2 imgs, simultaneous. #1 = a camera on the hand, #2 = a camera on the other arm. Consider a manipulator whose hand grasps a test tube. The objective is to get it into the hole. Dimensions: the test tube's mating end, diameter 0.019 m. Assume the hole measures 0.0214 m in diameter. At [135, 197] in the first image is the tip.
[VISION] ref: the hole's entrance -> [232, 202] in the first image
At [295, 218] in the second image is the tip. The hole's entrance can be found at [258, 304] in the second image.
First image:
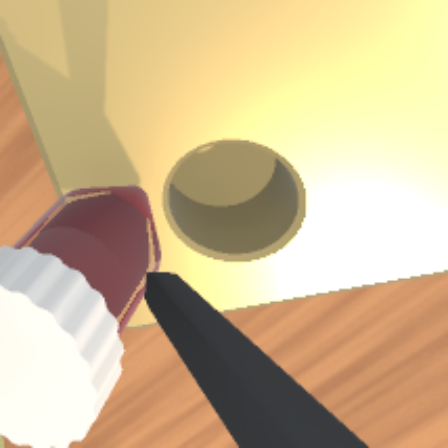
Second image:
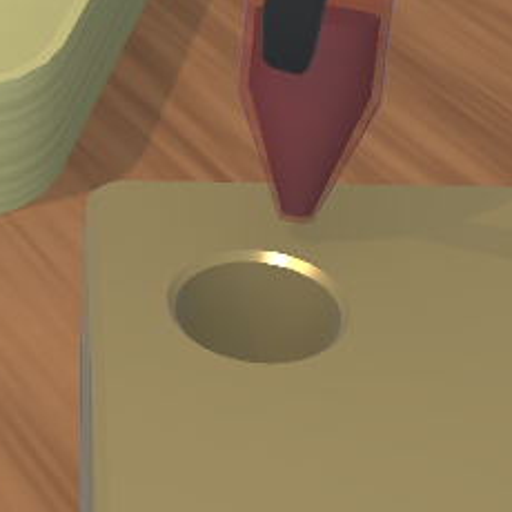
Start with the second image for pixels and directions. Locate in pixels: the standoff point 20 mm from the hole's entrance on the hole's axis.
[273, 175]
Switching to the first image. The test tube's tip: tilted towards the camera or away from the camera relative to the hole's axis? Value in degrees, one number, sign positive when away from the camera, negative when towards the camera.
-1
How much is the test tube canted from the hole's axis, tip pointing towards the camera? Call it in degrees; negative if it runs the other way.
1
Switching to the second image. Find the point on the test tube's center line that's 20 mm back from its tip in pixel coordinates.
[311, 73]
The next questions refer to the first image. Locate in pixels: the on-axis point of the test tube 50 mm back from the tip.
[7, 364]
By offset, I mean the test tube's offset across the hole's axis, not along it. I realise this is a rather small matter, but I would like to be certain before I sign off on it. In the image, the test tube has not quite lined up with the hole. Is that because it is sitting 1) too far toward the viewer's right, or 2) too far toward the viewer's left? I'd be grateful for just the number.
2
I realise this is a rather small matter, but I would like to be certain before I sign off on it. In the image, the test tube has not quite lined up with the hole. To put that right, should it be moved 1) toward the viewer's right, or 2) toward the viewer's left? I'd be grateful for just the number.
1
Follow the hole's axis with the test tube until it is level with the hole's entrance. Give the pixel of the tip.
[135, 191]
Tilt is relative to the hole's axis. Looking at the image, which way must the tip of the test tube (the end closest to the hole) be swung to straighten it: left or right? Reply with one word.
left
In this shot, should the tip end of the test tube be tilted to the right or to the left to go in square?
It should be tilted to the left.
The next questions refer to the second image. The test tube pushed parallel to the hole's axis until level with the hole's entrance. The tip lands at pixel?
[293, 236]
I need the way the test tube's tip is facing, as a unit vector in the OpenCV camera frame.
[-0.05, 0.96, 0.28]
